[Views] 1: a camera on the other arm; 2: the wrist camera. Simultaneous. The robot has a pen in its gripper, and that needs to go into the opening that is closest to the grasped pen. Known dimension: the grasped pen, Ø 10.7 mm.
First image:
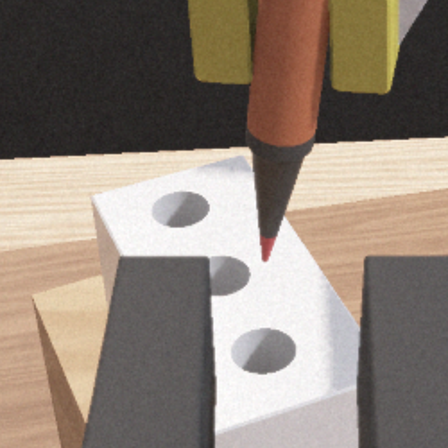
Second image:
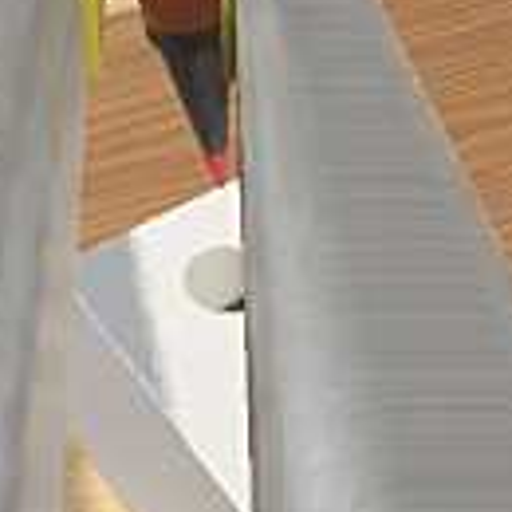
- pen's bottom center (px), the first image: (265, 260)
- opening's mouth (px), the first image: (263, 350)
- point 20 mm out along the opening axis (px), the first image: (257, 262)
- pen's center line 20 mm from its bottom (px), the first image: (276, 166)
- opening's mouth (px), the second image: (227, 279)
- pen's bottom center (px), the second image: (222, 185)
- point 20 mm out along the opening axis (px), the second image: (228, 164)
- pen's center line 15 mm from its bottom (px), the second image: (204, 91)
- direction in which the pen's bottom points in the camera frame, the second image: [0.16, 0.83, 0.54]
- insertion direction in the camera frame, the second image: [0.02, 0.84, 0.55]
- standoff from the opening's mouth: 19 mm
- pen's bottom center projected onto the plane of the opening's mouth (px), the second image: (222, 292)
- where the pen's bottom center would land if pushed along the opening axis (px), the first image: (270, 342)
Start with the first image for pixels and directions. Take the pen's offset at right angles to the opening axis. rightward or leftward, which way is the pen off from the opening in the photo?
rightward
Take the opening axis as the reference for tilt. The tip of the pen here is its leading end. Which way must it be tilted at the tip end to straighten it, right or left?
right
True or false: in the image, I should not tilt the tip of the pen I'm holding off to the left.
True
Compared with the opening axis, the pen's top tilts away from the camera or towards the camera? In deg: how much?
2 degrees towards
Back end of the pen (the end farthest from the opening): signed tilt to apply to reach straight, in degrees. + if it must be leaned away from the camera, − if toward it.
2°
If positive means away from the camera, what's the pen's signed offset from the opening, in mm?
+2 mm
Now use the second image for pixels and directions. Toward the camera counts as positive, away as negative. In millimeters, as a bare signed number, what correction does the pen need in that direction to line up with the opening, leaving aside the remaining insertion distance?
-2
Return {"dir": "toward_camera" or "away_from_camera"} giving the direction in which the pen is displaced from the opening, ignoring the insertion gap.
{"dir": "toward_camera"}
